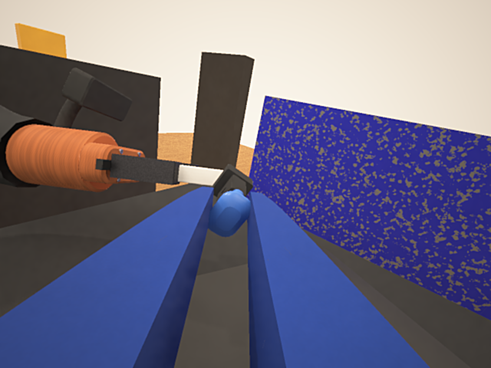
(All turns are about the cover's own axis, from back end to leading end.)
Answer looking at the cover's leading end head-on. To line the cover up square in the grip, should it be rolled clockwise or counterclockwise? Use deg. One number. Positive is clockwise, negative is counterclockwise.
+29
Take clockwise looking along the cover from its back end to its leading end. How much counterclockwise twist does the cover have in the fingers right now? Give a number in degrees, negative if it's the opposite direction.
-29
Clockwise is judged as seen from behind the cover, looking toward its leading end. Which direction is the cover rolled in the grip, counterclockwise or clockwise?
Clockwise
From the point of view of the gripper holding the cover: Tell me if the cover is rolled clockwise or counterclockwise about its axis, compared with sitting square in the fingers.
Clockwise
